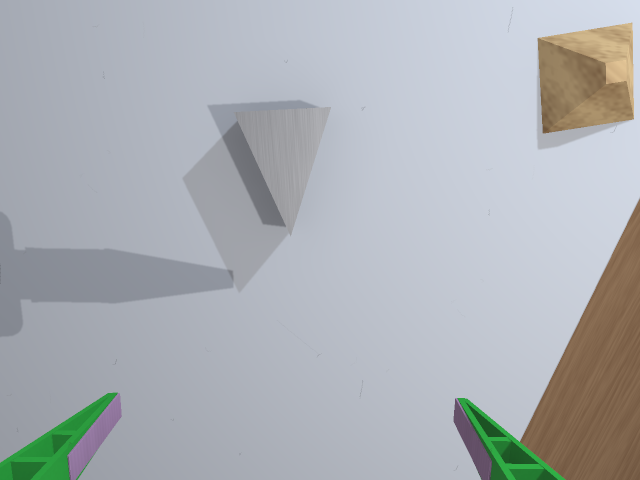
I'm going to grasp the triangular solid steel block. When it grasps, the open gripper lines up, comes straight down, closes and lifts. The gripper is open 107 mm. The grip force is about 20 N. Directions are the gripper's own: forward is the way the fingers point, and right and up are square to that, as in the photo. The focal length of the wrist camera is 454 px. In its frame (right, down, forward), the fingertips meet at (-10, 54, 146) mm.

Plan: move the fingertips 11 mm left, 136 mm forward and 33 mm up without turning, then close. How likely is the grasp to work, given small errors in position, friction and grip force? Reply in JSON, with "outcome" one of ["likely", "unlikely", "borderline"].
{"outcome": "borderline"}
